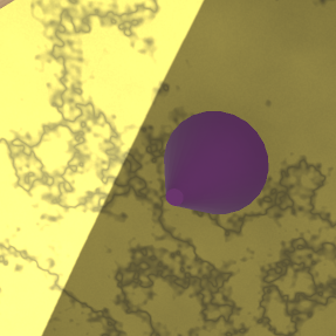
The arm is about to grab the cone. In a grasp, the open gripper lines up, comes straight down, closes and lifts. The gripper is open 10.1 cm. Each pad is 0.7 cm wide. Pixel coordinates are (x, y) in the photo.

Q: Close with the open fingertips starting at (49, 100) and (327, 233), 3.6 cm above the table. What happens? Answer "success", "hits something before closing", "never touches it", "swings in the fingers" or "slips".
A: success
